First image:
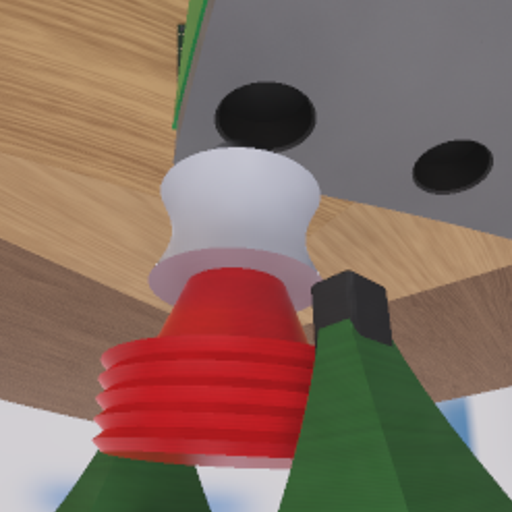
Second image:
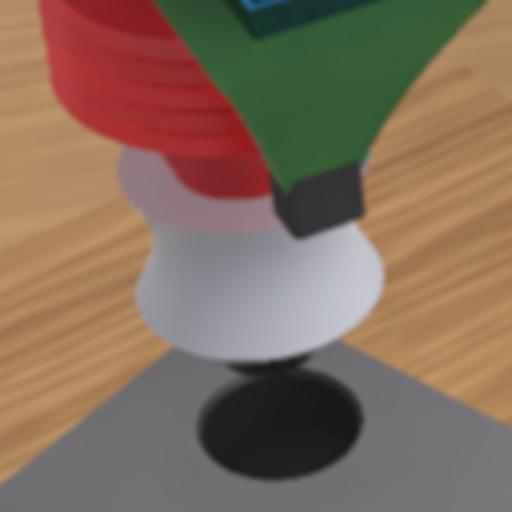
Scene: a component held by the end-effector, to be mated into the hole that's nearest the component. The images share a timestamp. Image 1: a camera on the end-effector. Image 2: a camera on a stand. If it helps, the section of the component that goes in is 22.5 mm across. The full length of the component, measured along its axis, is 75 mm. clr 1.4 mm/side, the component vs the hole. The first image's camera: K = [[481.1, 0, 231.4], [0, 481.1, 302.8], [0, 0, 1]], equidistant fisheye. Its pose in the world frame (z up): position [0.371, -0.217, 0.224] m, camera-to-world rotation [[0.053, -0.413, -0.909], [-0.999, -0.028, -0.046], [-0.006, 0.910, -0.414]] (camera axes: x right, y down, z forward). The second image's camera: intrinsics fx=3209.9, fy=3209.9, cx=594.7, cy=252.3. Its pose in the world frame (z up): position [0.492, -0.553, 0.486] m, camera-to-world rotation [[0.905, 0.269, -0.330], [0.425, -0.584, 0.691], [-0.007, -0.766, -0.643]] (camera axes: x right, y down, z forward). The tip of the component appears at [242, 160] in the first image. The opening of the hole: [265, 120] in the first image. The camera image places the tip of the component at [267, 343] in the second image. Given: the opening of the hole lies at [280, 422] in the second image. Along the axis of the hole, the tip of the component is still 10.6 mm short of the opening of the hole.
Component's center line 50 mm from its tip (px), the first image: [233, 345]
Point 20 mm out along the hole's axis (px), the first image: [268, 177]
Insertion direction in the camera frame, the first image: [0.01, -0.91, 0.41]
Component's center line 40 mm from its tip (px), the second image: [242, 141]
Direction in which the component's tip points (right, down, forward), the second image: [0.04, 0.80, 0.60]
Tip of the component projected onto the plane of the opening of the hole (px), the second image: [272, 391]
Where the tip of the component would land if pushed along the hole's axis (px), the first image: [241, 132]
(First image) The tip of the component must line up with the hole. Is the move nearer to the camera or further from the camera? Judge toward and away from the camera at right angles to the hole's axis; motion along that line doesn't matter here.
Nearer
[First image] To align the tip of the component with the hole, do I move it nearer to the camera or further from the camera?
Nearer
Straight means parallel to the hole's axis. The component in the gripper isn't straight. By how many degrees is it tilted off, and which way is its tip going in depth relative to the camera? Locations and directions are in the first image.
3°, tip toward the camera
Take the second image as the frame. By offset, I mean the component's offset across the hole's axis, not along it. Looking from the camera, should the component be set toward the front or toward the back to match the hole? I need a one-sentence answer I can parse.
It should be set toward the front.
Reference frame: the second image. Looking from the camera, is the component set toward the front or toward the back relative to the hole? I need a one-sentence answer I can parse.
It is set toward the back.
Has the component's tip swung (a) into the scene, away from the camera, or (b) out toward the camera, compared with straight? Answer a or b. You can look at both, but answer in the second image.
b
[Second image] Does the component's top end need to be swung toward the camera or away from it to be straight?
The top end needs to be swung toward the camera.
